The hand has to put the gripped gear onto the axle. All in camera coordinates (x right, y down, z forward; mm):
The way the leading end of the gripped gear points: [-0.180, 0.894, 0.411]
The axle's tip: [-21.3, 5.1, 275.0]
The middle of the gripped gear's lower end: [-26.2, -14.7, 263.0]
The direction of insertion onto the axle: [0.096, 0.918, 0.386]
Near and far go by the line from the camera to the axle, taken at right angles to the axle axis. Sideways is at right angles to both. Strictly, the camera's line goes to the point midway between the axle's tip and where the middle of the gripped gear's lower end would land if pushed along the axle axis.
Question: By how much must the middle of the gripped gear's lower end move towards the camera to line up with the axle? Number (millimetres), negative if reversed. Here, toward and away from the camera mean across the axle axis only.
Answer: -3
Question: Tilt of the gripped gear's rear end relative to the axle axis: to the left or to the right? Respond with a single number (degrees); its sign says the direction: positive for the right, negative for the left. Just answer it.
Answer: 15
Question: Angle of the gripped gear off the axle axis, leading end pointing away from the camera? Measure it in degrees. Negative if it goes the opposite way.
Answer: 4
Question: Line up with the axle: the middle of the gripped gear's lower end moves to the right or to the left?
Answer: Right
